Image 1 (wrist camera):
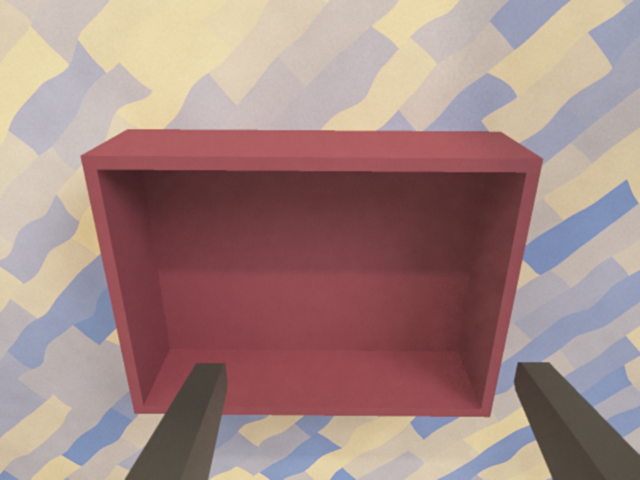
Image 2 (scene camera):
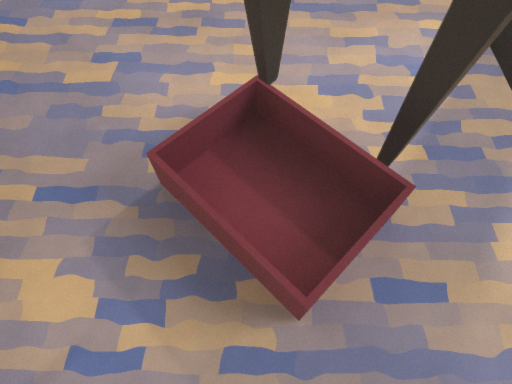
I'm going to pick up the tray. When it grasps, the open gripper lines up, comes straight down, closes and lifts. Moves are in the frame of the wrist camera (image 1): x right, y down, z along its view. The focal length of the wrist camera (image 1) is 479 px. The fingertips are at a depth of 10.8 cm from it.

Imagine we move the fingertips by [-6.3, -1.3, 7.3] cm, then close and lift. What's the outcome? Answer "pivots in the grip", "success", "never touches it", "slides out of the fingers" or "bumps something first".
success

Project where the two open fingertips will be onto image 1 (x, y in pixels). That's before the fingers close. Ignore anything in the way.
[98, 284] and [269, 283]

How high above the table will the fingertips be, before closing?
1.3 cm

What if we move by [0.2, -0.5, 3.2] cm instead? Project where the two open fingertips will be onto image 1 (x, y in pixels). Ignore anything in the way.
[253, 325] and [475, 324]

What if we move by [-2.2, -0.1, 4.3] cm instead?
[184, 332] and [390, 331]

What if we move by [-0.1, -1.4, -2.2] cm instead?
[196, 327] and [560, 325]

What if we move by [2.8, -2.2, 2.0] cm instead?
[347, 268] and [591, 266]

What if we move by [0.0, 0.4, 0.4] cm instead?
[230, 387] and [508, 386]

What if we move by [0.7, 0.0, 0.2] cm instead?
[257, 370] and [541, 369]

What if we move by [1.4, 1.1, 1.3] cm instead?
[291, 402] and [549, 401]

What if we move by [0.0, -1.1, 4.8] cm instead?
[255, 297] and [455, 296]
